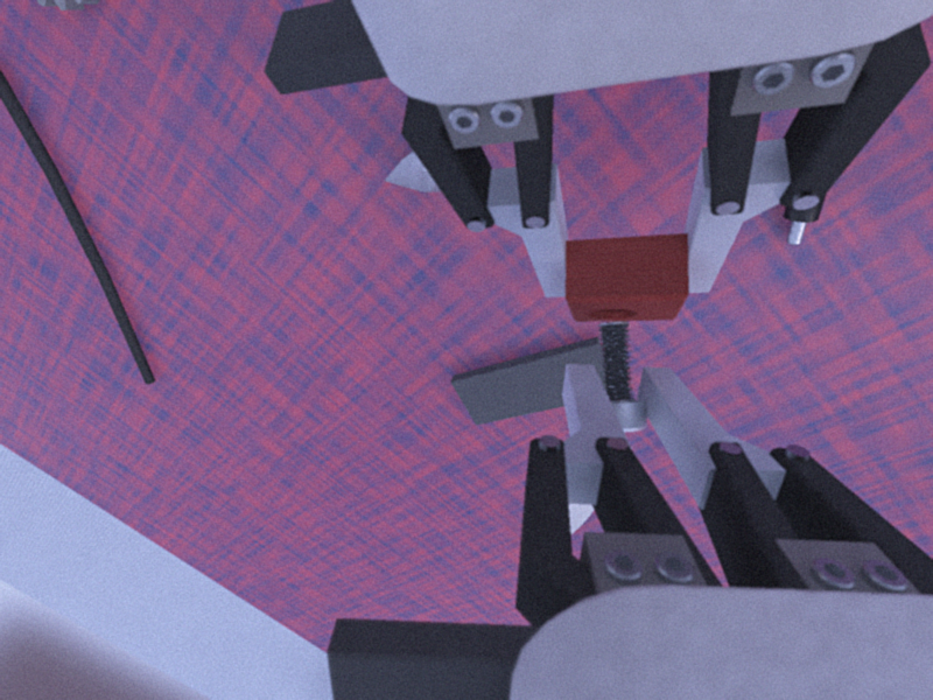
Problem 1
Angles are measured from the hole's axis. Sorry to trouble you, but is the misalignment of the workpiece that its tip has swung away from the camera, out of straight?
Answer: No
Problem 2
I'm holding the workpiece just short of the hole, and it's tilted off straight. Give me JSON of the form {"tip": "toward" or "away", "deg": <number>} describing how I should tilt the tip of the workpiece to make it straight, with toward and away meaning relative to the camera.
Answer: {"tip": "away", "deg": 6.7}
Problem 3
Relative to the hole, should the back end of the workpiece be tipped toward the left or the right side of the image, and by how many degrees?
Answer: Toward the left side, 3.8 degrees
